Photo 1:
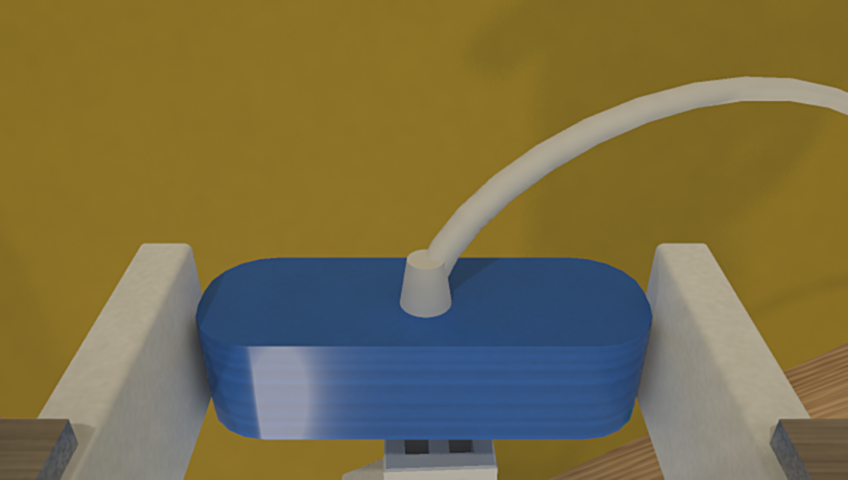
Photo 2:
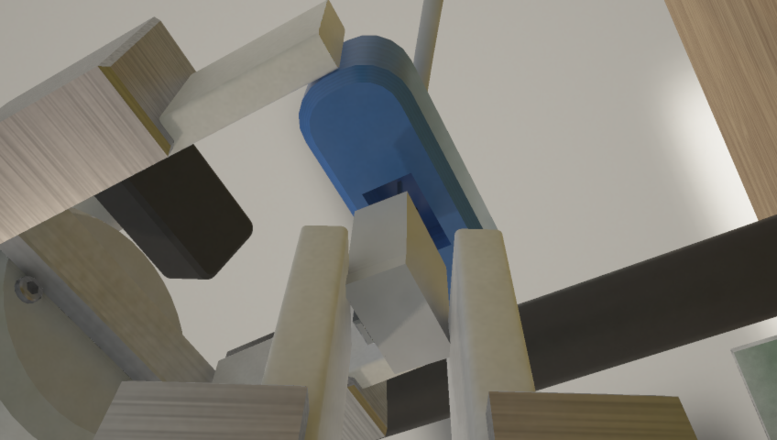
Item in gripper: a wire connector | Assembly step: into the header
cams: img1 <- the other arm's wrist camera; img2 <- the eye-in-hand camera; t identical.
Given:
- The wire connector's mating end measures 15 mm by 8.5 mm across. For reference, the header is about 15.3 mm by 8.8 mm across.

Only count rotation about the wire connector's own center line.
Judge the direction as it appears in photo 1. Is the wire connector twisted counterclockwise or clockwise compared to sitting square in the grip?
Clockwise
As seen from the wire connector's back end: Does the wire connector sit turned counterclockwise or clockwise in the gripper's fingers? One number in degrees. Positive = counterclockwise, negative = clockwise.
+25
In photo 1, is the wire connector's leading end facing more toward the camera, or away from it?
Toward
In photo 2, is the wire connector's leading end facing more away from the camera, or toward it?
Away
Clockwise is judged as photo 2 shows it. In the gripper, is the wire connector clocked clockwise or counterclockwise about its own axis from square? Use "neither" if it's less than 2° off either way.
Counterclockwise
